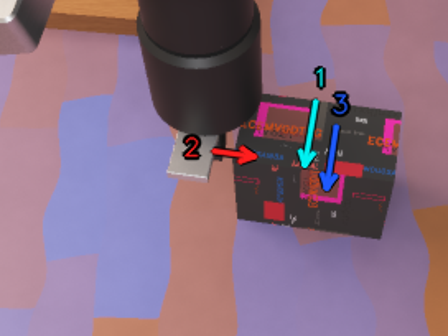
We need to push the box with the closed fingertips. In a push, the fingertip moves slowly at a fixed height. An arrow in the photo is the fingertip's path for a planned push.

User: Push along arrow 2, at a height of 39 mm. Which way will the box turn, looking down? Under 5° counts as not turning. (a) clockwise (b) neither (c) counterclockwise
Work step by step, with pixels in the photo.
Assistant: The push goes from (214, 151) to (254, 156).
In the photo, it goes mostly right.
The center of mass is at (316, 167).
The push's line passes through the center of mass.
Pushing right, through the center of mass, slides it with almost no turn.
Answer: b
